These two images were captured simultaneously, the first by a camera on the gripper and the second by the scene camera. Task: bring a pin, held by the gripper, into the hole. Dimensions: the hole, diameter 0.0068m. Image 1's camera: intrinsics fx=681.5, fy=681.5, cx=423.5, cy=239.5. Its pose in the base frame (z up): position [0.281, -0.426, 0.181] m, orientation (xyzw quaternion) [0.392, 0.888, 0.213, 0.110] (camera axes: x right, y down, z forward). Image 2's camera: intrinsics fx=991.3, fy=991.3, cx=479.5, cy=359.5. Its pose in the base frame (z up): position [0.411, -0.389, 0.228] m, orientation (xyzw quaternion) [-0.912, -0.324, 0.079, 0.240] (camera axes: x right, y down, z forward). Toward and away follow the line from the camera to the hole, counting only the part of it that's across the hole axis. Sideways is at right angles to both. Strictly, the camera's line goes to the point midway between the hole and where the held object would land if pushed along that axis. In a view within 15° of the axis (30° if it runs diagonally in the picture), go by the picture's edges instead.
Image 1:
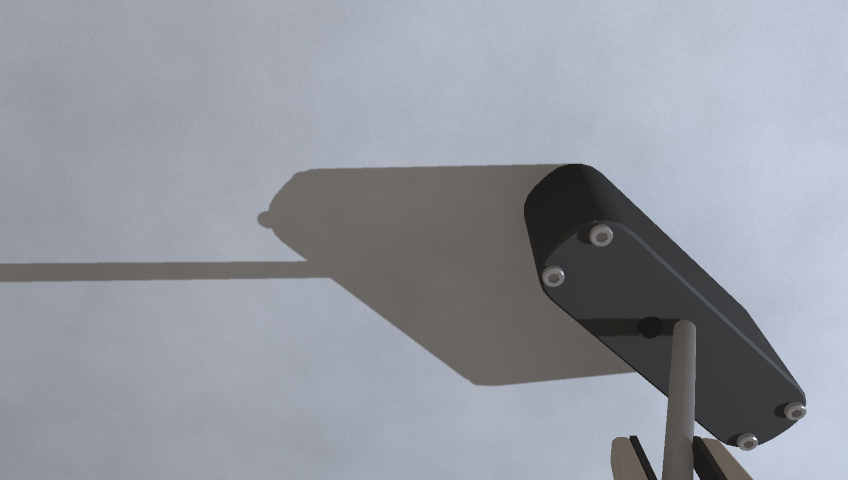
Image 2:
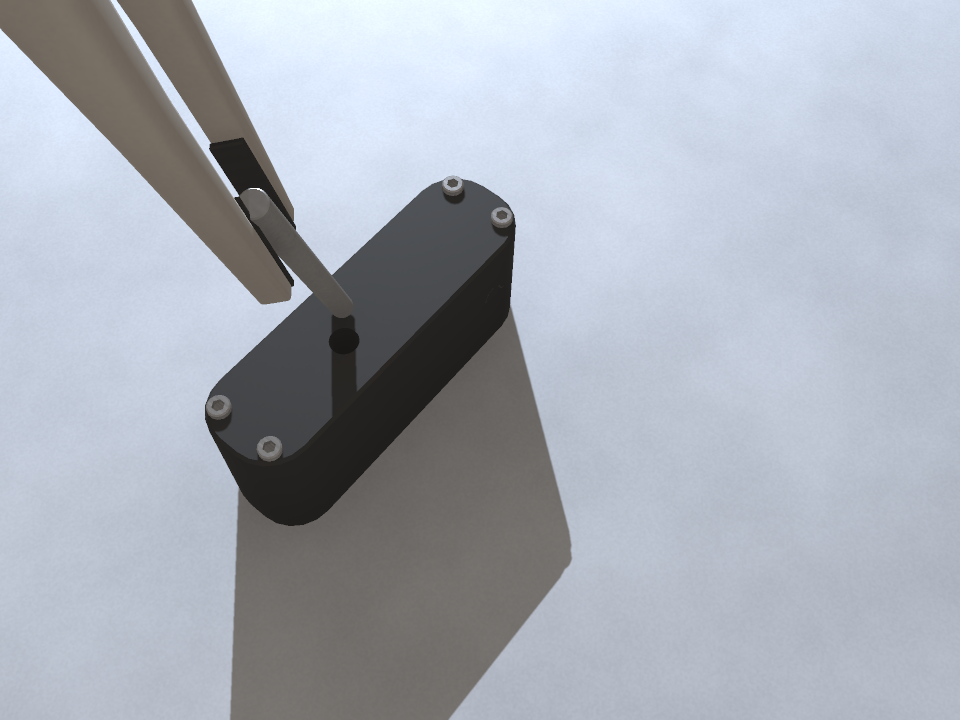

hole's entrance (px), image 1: [650, 327]
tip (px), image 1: [684, 328]
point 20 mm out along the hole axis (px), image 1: [673, 378]
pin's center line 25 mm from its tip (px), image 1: [682, 382]
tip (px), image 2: [342, 306]
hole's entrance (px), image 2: [344, 340]
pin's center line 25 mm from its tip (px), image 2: [318, 279]
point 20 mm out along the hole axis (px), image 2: [333, 291]
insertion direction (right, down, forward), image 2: [-0.01, 0.49, 0.87]
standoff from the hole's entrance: 1.0 mm
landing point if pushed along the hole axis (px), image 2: [342, 309]
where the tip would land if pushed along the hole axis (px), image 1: [683, 326]
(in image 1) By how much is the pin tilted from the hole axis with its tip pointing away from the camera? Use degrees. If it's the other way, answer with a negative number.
14
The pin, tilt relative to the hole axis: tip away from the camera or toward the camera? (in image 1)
away
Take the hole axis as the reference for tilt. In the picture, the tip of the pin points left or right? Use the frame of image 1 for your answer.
right
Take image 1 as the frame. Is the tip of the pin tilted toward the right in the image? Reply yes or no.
yes
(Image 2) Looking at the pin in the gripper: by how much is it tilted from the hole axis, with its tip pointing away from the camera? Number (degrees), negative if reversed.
18
